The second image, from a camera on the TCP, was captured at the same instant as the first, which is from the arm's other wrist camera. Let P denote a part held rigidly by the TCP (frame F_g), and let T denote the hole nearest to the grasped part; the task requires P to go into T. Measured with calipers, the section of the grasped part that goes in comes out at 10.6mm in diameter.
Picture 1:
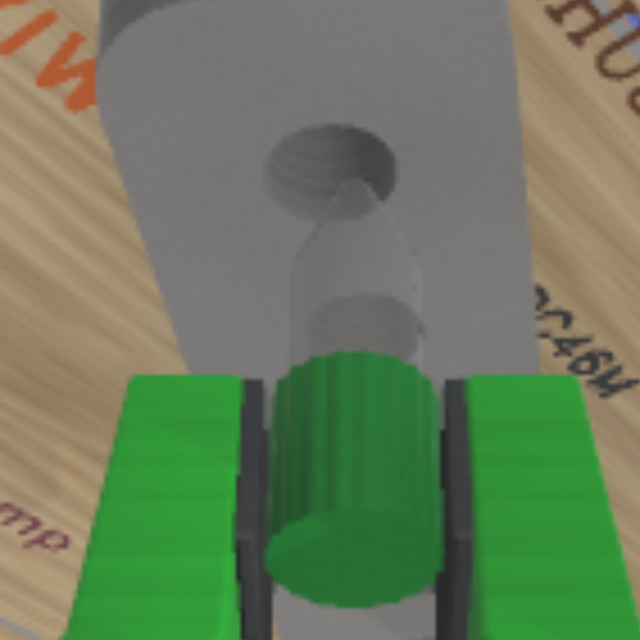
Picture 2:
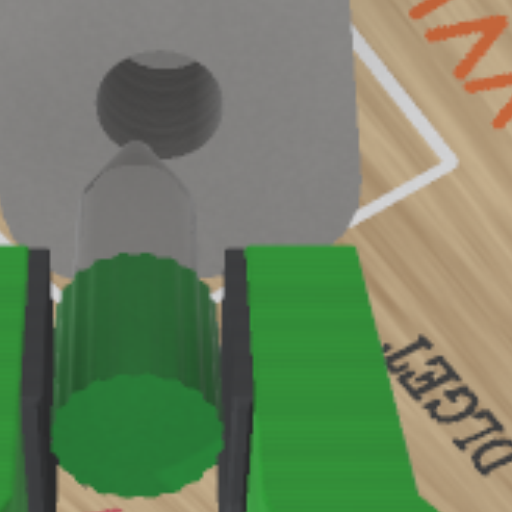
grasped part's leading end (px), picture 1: (355, 190)
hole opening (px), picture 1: (330, 174)
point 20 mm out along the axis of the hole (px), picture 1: (338, 349)
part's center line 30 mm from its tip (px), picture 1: (354, 473)
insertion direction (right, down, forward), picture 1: [-0.04, -0.80, 0.60]
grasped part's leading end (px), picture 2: (135, 152)
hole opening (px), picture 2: (159, 106)
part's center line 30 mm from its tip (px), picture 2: (136, 369)
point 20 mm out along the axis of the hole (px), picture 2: (152, 234)
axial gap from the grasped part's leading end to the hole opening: 4.3 mm
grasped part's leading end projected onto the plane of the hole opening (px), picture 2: (137, 126)
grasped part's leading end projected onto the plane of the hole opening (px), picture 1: (353, 154)
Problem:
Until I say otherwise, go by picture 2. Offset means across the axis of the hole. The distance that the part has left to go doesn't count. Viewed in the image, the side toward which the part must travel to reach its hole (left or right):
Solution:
Right
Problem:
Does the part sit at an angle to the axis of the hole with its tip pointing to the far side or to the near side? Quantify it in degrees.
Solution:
0 degrees
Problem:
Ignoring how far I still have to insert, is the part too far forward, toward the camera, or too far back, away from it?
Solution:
It's too far back.
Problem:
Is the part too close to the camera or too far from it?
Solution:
Too far
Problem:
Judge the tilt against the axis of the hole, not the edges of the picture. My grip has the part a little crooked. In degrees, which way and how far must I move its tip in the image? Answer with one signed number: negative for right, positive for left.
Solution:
-2°
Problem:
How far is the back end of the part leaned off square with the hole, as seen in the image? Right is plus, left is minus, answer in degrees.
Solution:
2°
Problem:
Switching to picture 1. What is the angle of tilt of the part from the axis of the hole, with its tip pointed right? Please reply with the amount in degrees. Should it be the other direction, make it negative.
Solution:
2
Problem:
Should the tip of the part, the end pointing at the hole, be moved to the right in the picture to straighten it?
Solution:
No
